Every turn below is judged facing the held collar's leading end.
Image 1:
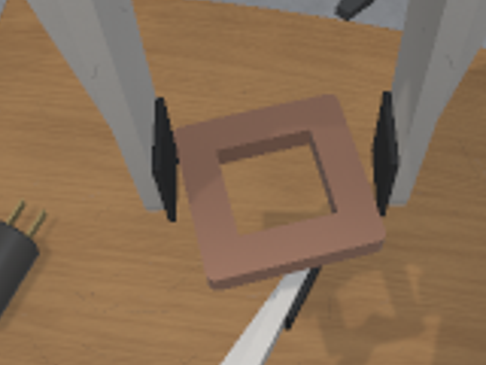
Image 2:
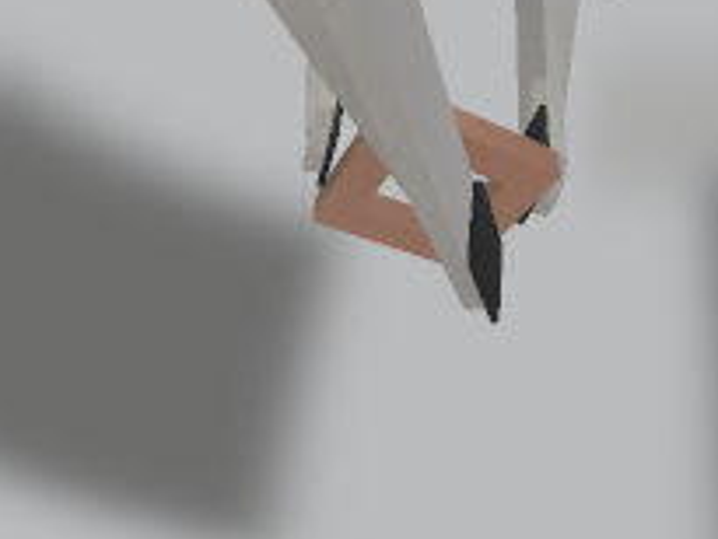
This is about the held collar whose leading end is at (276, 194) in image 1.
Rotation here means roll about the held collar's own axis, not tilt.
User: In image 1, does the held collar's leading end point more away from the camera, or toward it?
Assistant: away
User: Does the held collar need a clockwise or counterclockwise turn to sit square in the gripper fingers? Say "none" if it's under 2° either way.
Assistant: counterclockwise
